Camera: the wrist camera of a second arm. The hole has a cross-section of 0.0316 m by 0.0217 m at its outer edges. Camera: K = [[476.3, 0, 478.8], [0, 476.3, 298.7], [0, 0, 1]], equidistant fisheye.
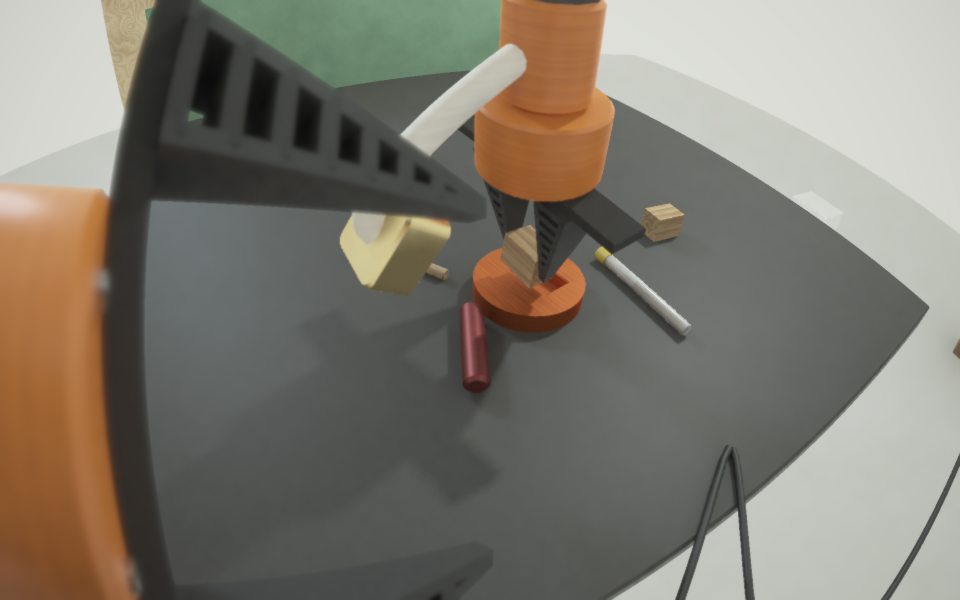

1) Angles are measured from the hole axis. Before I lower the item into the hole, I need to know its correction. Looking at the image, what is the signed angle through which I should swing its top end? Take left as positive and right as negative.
6°
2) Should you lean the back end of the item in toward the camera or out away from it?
away
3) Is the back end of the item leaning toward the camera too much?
Yes
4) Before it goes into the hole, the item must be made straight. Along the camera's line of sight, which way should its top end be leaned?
Away from the camera
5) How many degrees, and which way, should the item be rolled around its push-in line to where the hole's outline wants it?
4° counterclockwise.
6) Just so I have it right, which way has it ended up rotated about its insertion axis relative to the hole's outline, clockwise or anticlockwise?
Clockwise
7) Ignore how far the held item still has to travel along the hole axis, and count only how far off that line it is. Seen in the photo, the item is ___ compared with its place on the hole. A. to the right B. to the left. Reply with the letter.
B
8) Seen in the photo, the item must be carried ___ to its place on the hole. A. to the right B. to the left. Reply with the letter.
A
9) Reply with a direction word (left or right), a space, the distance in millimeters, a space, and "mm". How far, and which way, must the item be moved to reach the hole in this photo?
right 9 mm
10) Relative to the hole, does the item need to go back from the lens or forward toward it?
Back from the lens, 9 mm.
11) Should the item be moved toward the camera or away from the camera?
away from the camera
